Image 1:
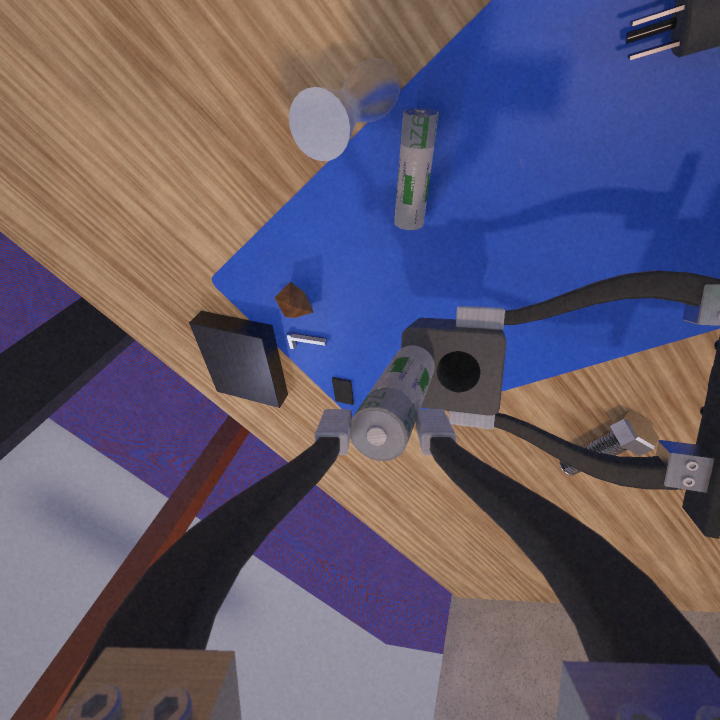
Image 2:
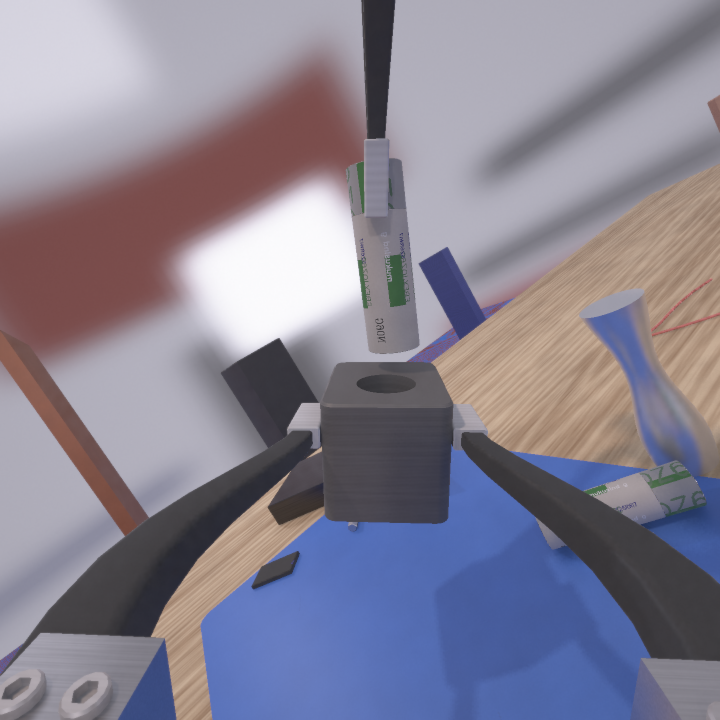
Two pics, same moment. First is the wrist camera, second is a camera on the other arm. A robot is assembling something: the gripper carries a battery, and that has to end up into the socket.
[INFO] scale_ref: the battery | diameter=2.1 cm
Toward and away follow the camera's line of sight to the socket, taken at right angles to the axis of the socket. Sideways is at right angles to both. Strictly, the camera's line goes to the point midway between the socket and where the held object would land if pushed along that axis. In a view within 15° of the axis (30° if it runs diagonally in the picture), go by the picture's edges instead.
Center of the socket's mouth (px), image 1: [458, 371]
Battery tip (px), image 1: [413, 365]
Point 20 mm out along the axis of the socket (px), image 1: [455, 382]
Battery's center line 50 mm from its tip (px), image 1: [390, 409]
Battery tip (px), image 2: [394, 347]
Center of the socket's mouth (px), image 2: [386, 383]
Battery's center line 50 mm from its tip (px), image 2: [379, 221]
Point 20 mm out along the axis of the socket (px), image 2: [386, 329]
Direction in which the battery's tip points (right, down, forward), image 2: [0.13, 0.97, 0.22]
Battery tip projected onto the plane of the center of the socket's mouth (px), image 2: [394, 366]
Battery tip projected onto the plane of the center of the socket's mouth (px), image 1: [416, 361]

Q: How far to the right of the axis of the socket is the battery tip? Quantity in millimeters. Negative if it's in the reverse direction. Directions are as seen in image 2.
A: 3.0

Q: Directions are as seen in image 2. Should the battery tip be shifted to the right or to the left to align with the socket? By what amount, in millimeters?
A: Left, 3.0 mm

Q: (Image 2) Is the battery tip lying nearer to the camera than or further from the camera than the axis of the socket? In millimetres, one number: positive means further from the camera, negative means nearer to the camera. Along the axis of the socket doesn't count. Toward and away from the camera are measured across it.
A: 21.7

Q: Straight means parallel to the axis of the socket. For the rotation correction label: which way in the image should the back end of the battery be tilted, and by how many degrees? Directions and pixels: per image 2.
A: Right, 6.6°

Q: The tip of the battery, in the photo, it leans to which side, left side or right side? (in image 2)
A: right
